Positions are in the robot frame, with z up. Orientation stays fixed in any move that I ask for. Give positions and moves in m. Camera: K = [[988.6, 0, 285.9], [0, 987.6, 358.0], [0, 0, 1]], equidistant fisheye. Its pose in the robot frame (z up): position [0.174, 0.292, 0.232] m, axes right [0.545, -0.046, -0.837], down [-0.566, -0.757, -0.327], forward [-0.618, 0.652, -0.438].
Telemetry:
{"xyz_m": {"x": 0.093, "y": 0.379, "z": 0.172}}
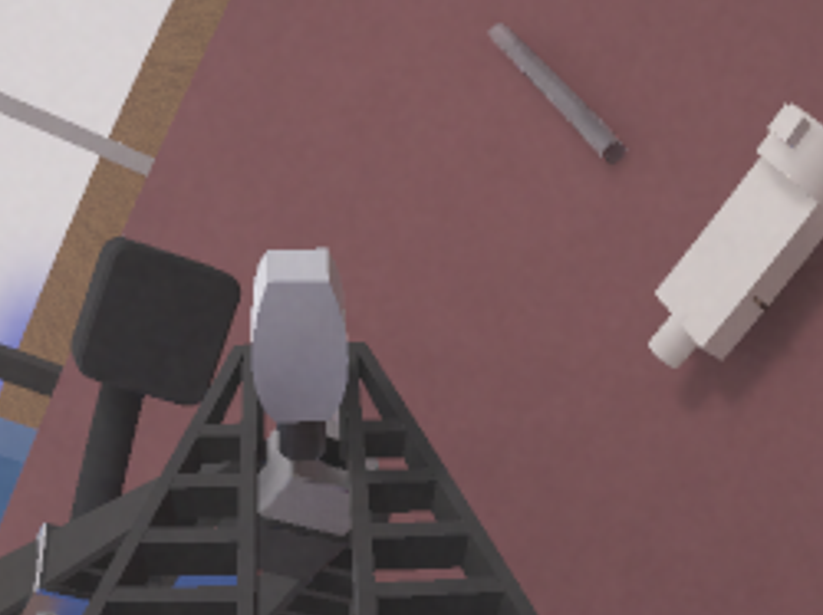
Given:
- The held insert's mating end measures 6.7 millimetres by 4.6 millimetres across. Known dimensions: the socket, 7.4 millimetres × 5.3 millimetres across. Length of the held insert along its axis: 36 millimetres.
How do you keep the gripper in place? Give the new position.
{"x": 0.093, "y": 0.379, "z": 0.172}
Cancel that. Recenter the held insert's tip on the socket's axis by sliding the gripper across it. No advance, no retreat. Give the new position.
{"x": 0.094, "y": 0.381, "z": 0.166}
